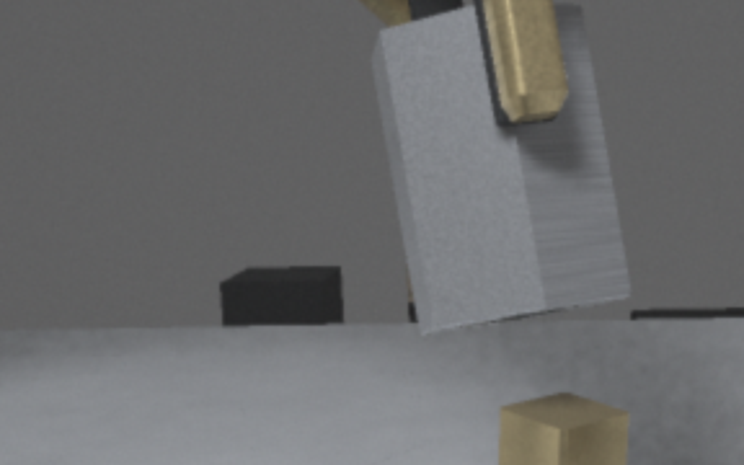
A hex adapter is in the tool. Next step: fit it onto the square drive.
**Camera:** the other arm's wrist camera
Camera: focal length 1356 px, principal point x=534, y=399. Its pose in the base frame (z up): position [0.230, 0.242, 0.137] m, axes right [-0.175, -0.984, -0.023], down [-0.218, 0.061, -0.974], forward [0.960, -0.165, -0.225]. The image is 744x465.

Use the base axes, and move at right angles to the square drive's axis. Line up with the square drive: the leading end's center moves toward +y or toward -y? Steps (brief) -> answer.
Move to the right ≈ 5.8 mm, along [-0.19, -0.98, -0.05]
Move away from the viewer ≈ -0.1 mm, along [0.98, -0.19, 0.06]
y: 5.8 × -0.98 + -0.1 × -0.19 = -5.7 mm
Answer: -y
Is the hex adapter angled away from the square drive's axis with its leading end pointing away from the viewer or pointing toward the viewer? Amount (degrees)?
toward, 14°
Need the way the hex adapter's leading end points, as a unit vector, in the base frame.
[-0.21, -0.12, -0.97]
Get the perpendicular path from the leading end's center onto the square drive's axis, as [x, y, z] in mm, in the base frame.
[-1.2, -5.7, -0.3]
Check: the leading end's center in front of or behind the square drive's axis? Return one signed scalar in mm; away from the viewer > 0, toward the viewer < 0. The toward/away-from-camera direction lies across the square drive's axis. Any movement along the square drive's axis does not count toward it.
0.1
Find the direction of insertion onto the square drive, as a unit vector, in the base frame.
[0.07, 0.04, -1.00]
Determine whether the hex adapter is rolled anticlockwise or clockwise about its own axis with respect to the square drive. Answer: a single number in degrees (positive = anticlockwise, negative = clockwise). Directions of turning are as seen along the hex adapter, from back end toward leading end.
-1
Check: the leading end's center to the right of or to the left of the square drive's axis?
left
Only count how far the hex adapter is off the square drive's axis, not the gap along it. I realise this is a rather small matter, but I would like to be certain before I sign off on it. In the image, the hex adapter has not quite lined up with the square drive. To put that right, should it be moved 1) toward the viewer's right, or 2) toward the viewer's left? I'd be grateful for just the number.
1
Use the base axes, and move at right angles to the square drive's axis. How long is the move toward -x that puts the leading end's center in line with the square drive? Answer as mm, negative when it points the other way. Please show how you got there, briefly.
Move to the right ≈ 5.8 mm, along [-0.19, -0.98, -0.05]
Move away from the viewer ≈ -0.1 mm, along [0.98, -0.19, 0.06]
x: 5.8 × -0.19 + -0.1 × 0.98 = -1.2 mm
Answer: 1.2
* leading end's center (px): x=523, y=316
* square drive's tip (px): x=564, y=410
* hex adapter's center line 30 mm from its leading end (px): x=482, y=88
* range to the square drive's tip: 18.0 cm
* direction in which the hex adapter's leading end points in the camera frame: [0.17, 0.98, 0.03]
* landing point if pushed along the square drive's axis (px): x=520, y=408
